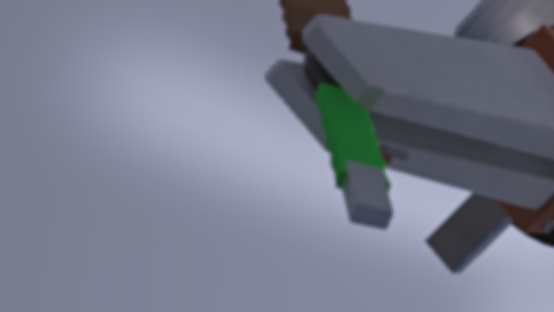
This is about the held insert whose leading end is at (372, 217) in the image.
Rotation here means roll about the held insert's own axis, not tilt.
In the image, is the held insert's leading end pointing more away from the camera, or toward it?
toward

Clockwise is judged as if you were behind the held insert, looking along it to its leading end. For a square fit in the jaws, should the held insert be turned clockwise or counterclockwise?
counterclockwise

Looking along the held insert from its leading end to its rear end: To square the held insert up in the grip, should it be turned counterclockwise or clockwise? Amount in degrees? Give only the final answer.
clockwise, 19°
